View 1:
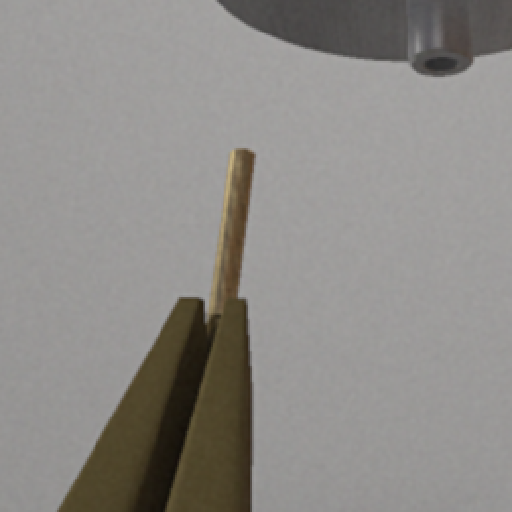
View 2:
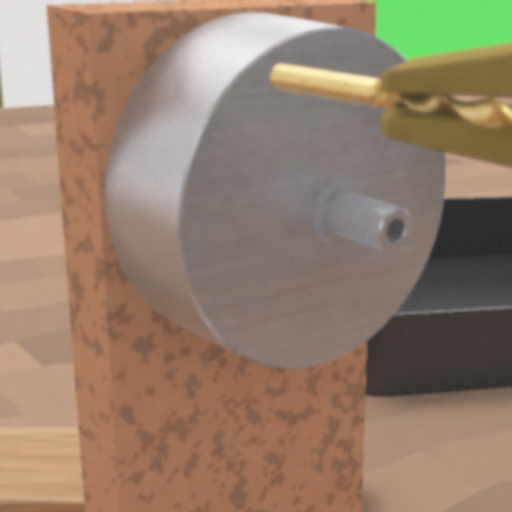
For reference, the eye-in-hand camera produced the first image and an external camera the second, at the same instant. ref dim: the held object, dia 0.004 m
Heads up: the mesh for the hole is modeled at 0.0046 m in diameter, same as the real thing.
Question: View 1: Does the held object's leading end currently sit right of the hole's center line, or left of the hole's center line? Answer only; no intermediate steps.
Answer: left
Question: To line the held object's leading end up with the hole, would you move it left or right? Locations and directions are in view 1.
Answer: right
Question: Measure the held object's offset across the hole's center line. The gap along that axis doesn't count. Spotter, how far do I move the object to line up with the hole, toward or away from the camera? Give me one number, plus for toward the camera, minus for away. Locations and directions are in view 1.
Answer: +31 mm
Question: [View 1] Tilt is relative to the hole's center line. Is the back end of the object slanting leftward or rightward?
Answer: It slants leftward.
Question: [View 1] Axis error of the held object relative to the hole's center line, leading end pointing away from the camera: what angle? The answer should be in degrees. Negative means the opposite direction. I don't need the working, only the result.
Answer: 0
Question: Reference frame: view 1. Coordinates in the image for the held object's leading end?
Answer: (243, 151)
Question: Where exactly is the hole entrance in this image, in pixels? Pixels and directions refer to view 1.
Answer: (441, 64)
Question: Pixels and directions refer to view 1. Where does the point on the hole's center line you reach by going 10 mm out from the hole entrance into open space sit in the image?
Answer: (444, 139)
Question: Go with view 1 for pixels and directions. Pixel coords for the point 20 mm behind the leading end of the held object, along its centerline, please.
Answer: (224, 290)
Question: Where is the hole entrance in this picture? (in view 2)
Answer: (396, 230)
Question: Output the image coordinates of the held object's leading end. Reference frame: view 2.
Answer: (279, 76)
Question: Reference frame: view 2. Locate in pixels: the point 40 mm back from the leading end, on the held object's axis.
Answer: (465, 108)
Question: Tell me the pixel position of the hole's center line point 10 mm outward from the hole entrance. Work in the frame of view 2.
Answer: (434, 243)
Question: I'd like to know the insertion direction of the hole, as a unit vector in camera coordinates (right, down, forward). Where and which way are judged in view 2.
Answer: [-0.71, -0.30, 0.63]
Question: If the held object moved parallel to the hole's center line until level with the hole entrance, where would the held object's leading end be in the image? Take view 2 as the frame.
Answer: (273, 75)
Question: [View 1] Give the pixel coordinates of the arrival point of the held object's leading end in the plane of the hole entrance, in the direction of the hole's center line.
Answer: (244, 142)
